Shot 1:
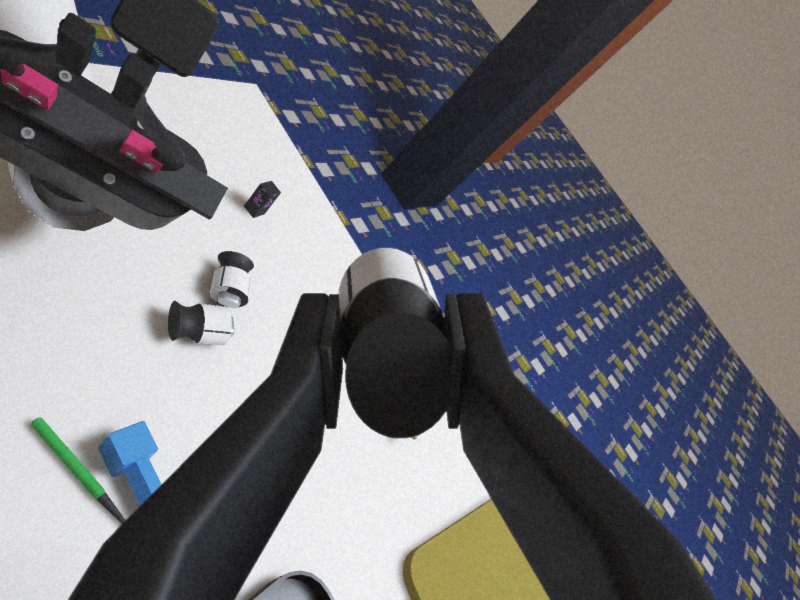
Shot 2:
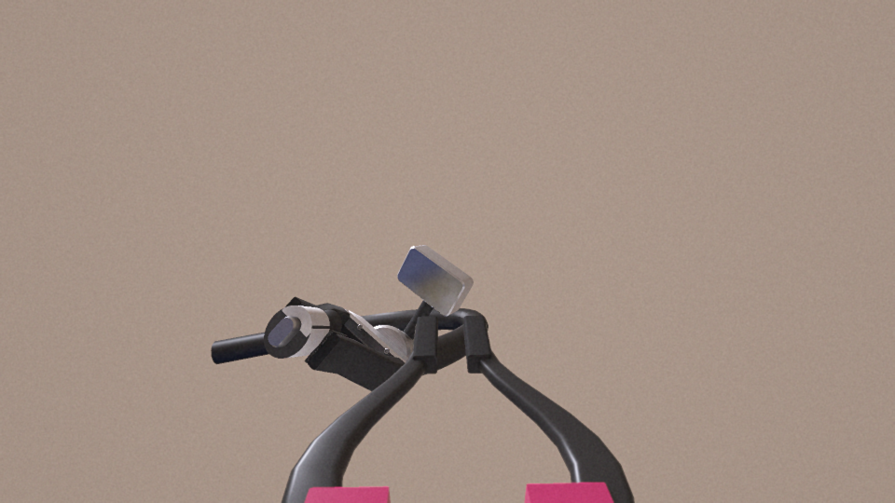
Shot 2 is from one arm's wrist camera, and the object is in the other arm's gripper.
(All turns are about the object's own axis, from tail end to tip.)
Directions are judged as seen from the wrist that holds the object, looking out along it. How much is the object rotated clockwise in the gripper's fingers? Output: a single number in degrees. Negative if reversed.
-5
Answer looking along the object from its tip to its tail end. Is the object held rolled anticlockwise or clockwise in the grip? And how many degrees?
5 degrees clockwise
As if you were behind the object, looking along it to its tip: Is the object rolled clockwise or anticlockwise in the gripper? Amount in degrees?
5 degrees anticlockwise
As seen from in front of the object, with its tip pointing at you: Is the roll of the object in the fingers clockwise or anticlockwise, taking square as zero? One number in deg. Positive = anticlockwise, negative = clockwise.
-5
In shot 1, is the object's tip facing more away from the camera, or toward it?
away
